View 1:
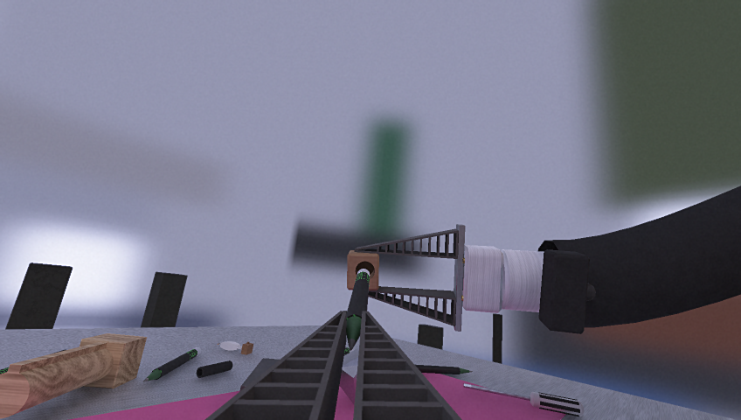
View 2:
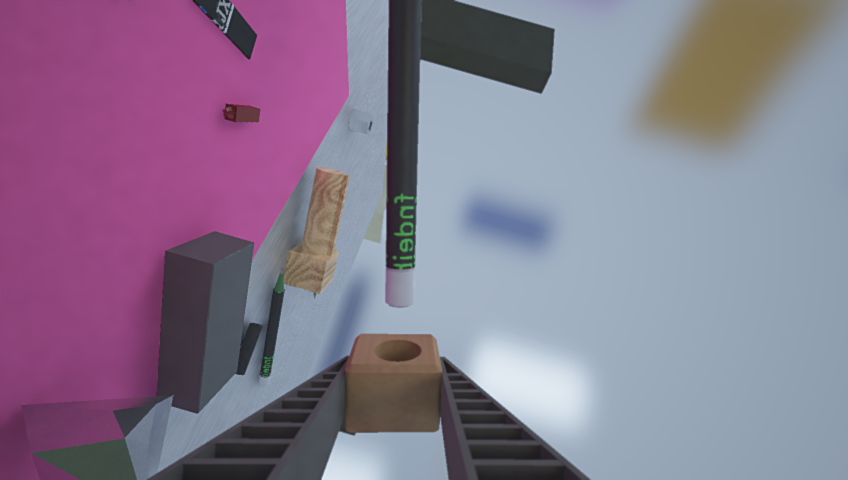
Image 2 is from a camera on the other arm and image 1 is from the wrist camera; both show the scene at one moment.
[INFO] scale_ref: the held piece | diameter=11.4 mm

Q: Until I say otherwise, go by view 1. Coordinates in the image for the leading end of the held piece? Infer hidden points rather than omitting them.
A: (363, 274)

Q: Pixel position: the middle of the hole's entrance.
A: (365, 271)

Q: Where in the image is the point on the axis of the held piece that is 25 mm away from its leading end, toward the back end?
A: (362, 281)

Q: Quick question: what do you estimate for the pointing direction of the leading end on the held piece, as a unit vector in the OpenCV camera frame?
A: [0.01, 0.00, 1.00]

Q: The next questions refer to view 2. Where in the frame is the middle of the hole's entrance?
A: (398, 350)

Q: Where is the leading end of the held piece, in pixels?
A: (399, 303)

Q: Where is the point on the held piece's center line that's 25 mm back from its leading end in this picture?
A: (400, 240)

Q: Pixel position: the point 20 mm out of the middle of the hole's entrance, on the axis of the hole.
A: (398, 301)

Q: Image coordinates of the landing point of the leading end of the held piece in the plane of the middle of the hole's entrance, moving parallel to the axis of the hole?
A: (398, 348)

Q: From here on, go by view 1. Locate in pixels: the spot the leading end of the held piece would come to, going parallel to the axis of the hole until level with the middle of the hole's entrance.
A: (364, 270)

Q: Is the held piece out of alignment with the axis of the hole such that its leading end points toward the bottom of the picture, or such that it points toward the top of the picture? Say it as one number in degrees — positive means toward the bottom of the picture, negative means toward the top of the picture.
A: 0

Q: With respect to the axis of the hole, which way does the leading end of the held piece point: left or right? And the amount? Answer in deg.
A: 1 degree right

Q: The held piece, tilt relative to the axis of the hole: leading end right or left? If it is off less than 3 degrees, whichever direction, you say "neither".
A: neither

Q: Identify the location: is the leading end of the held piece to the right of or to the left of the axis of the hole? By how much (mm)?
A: 1 mm left

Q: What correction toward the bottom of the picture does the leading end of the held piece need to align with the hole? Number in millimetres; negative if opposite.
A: 0

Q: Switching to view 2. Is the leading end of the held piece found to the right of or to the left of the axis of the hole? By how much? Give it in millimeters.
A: 0 mm

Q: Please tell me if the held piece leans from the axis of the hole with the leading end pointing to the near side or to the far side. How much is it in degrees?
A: 1 degree to the near side
